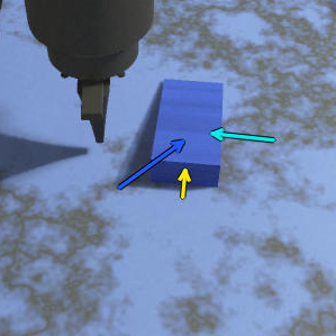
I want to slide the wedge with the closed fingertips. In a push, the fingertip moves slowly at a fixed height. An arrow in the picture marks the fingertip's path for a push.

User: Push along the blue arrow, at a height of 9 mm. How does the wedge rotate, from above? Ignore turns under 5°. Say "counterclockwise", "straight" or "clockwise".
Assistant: counterclockwise
